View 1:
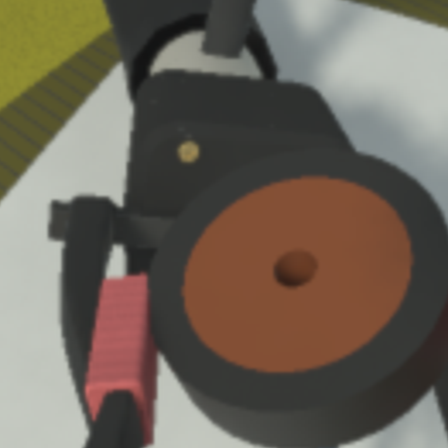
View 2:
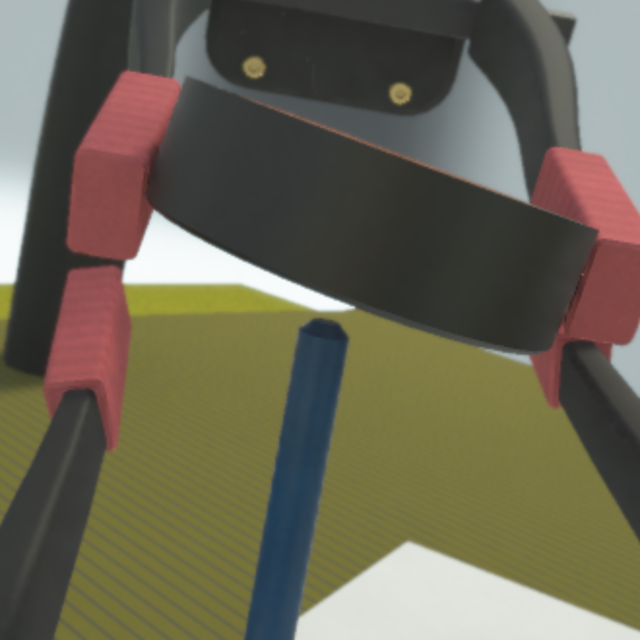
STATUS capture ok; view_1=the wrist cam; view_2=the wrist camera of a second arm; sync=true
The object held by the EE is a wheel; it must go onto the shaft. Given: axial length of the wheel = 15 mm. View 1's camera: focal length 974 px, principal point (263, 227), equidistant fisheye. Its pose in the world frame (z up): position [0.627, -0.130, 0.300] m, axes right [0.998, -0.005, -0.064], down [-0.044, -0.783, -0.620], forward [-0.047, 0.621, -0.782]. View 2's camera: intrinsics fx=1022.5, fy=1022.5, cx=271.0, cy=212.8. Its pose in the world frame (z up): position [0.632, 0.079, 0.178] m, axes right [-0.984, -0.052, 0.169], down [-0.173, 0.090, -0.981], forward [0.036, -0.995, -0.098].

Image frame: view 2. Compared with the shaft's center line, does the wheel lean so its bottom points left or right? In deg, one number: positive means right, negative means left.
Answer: -11
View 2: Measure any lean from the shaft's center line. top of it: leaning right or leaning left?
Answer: right
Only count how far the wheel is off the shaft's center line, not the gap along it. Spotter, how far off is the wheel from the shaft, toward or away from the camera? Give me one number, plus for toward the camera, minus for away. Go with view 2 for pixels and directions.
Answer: +1.3 mm
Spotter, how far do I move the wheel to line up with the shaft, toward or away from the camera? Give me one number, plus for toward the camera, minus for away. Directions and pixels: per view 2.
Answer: -1.3 mm
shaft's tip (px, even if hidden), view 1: (320, 346)
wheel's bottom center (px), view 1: (314, 318)
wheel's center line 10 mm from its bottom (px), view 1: (301, 285)
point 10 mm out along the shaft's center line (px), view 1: (319, 314)
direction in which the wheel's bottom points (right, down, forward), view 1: [0.25, 0.60, 0.76]
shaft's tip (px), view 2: (326, 321)
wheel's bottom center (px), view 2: (343, 268)
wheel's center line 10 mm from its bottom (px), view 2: (374, 189)
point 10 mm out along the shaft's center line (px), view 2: (340, 239)
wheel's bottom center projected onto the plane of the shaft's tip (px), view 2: (333, 325)
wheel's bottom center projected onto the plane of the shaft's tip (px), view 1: (315, 339)
